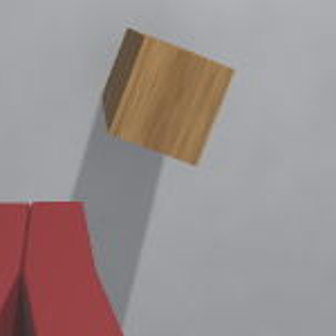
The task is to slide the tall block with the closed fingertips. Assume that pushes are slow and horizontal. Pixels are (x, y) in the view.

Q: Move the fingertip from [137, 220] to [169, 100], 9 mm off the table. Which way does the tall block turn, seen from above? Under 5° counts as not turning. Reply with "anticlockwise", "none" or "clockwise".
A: anticlockwise
